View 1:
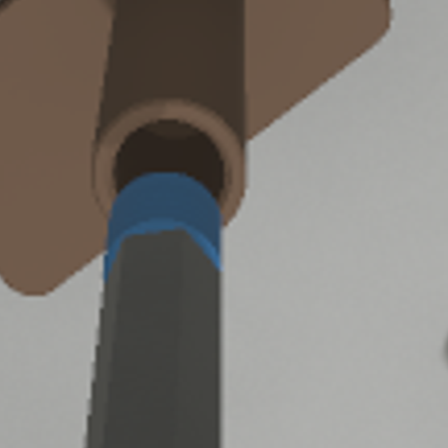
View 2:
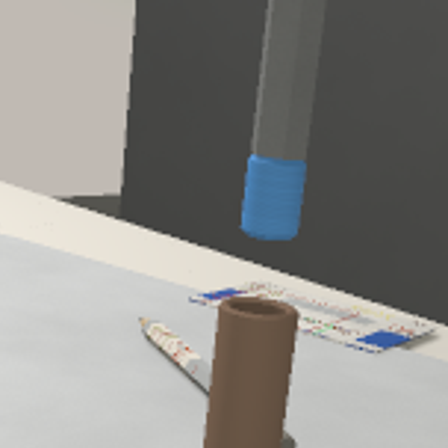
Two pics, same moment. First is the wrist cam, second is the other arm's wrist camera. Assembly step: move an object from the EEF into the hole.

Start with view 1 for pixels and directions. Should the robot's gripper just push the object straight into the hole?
Yes. It's lined up and straight, so slide it straight in.
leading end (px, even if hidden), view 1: (165, 223)
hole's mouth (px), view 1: (168, 176)
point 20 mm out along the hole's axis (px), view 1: (163, 252)
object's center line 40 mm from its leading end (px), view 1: (154, 408)
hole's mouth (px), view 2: (259, 306)
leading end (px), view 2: (268, 235)
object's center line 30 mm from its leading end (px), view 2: (289, 59)
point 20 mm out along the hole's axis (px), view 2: (273, 196)
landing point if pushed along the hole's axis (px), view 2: (259, 306)
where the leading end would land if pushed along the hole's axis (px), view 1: (169, 174)
